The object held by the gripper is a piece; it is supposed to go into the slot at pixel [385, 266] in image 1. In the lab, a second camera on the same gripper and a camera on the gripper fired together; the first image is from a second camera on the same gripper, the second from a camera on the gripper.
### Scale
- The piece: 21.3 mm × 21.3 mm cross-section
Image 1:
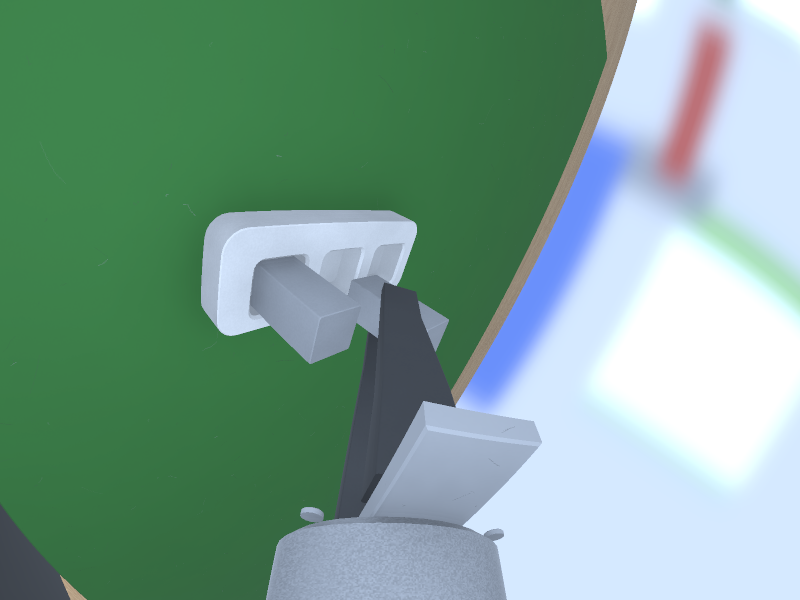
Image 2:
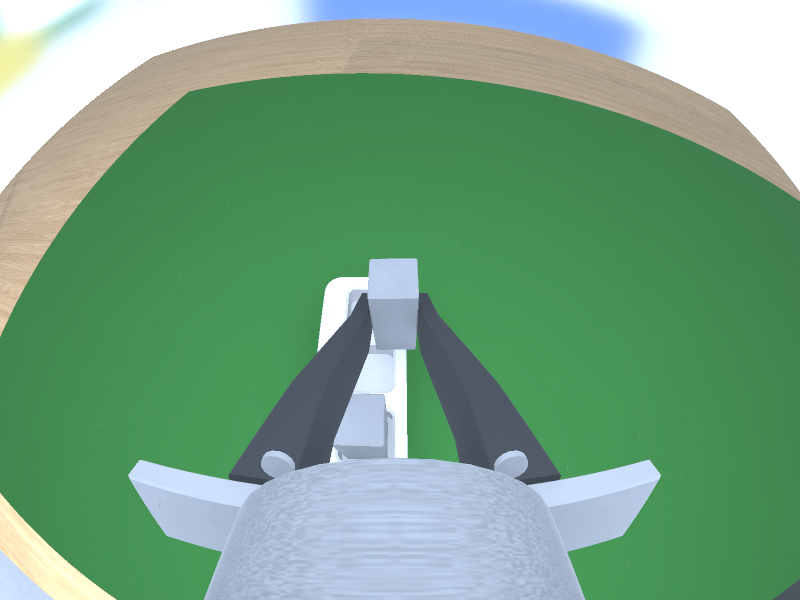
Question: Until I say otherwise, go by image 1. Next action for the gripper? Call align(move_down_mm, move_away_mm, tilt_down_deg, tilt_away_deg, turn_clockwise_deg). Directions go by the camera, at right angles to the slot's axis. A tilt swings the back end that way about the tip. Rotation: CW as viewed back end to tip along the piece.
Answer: align(-21.0, 7.7, 1, 1, 0)
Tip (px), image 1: [360, 293]
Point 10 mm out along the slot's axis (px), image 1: [398, 274]
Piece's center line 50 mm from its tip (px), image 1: [430, 340]
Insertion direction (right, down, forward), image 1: [-0.74, -0.50, 0.45]
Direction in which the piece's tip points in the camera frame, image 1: [-0.75, -0.48, 0.46]
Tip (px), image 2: [395, 332]
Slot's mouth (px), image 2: [370, 306]
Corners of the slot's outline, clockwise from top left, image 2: [349, 288], [393, 288], [393, 327], [345, 327]
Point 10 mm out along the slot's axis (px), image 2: [369, 297]
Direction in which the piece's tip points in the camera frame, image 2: [0.03, 0.53, 0.84]
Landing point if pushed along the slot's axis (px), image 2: [395, 332]
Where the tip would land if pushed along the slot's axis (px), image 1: [359, 293]
